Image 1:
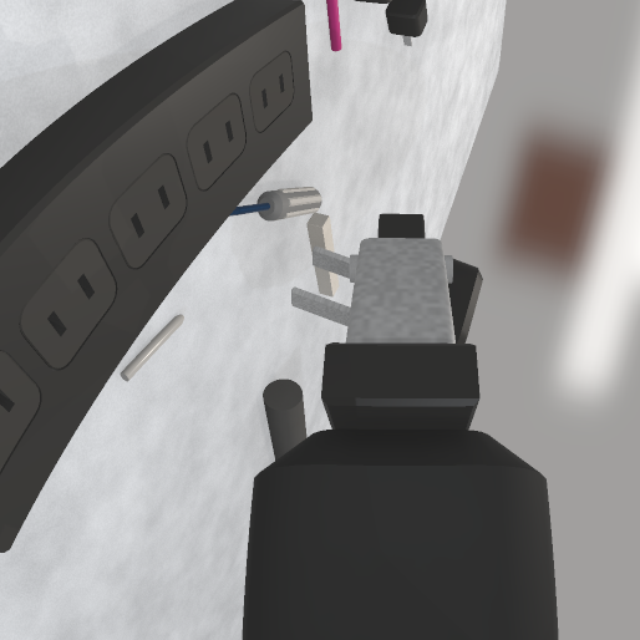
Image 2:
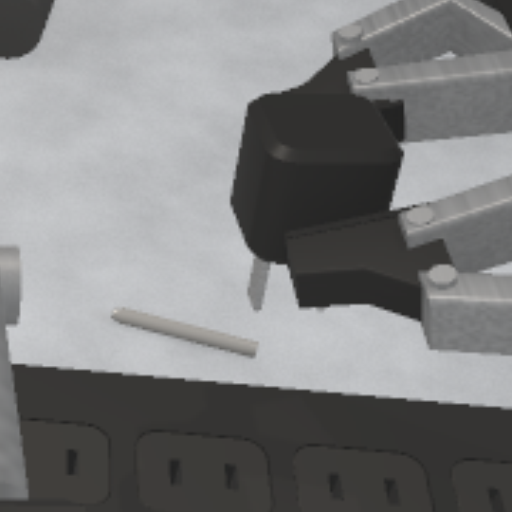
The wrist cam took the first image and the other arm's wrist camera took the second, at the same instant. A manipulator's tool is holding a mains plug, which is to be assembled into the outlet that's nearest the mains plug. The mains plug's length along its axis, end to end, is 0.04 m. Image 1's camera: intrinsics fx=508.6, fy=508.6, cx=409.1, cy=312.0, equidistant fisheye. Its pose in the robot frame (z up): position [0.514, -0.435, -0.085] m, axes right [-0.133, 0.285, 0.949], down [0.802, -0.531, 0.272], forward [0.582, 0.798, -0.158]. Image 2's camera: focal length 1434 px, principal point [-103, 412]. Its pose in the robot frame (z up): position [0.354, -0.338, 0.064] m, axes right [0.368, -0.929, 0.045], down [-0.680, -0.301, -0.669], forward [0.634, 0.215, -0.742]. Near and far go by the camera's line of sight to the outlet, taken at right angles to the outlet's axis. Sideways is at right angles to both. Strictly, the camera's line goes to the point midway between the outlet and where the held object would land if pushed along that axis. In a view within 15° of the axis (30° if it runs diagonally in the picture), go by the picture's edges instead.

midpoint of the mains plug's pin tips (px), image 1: [302, 275]
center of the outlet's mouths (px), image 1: [151, 211]
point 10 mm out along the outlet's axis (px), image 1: [177, 217]
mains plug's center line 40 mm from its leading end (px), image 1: [461, 332]
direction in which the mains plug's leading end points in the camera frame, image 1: [-0.94, -0.34, 0.00]
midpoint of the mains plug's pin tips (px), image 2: [285, 303]
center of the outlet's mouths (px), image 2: [203, 474]
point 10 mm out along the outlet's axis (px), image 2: [212, 445]
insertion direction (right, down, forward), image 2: [-0.04, 0.67, 0.74]
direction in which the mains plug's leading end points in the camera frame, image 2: [-0.02, 0.79, 0.61]
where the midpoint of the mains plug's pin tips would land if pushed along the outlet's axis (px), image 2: [228, 470]
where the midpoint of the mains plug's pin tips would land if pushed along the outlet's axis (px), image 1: [141, 229]
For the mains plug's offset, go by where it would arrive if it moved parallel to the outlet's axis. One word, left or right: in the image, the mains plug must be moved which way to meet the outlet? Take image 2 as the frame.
left
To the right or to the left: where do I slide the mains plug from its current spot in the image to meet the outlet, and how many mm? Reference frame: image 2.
To the left, 5 mm
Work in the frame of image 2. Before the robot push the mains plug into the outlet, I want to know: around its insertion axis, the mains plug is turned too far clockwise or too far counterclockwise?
Too far counterclockwise
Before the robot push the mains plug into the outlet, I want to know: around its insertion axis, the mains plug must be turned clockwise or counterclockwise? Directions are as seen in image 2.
Clockwise
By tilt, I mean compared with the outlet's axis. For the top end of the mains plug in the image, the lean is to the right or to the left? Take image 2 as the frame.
left
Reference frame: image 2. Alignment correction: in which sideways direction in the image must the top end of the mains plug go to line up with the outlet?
Right
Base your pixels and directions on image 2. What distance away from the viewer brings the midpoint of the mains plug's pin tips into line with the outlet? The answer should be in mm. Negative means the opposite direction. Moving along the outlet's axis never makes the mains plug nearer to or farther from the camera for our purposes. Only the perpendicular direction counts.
-4
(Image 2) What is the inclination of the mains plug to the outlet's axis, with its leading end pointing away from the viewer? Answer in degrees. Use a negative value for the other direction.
-9
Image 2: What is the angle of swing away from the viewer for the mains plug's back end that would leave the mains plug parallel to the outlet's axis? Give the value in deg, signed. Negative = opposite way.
-9
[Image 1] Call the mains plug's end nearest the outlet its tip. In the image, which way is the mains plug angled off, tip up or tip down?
Tip up
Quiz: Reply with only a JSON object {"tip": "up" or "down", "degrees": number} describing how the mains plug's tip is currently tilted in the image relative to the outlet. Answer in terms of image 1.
{"tip": "up", "degrees": 4}
